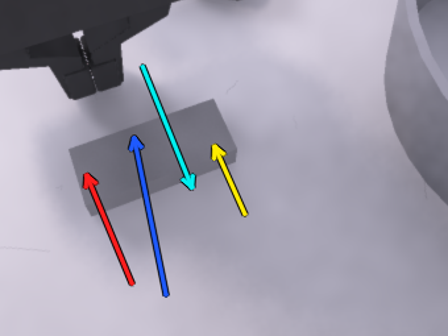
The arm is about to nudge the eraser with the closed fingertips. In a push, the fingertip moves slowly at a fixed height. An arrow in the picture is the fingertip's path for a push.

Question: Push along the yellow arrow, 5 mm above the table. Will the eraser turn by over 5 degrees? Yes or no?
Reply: Yes
